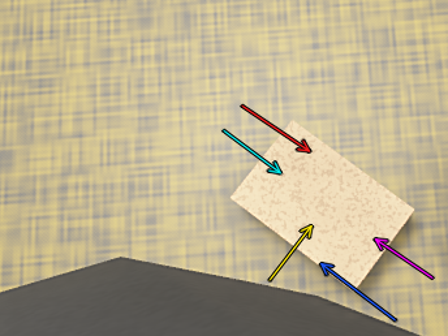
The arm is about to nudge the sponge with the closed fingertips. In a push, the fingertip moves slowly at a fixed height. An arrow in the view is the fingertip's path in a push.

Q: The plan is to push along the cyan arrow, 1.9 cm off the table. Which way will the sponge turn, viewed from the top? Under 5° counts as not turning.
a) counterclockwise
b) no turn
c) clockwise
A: b

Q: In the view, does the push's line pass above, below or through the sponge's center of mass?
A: Through it

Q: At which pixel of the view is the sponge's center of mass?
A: (324, 206)

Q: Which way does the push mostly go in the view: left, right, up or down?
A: right
